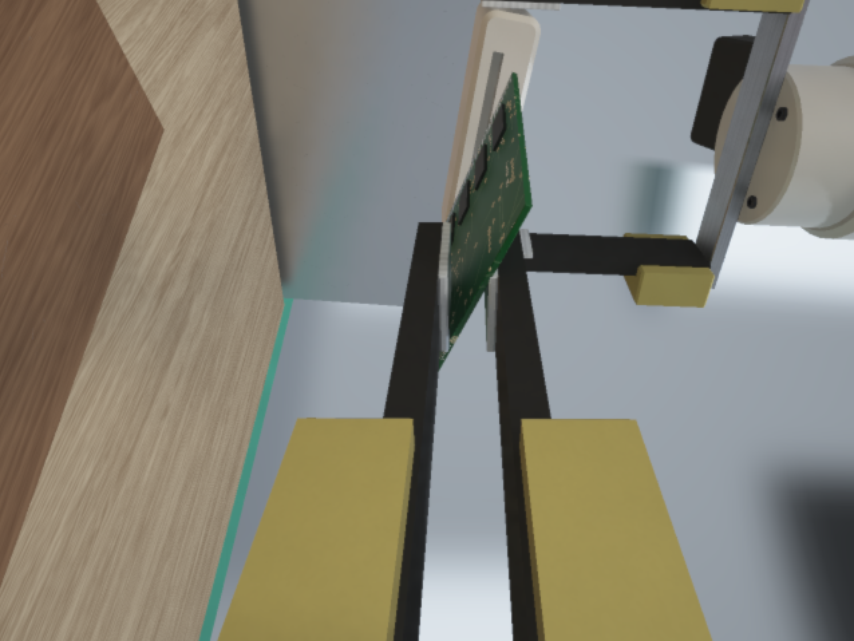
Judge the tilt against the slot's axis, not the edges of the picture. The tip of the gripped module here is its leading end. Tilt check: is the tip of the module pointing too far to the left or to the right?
right
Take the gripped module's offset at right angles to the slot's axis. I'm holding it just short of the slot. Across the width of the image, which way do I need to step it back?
To the right.
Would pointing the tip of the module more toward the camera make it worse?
Yes
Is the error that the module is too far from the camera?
No
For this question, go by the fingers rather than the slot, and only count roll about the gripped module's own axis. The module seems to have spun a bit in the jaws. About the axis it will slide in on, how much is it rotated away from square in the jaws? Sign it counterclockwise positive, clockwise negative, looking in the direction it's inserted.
-20°
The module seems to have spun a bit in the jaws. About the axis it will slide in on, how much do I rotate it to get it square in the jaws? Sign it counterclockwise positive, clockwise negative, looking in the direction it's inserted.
20°
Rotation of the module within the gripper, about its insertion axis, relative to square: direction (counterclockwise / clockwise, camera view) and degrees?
clockwise, 20°
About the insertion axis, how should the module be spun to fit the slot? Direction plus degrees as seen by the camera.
CCW 10°
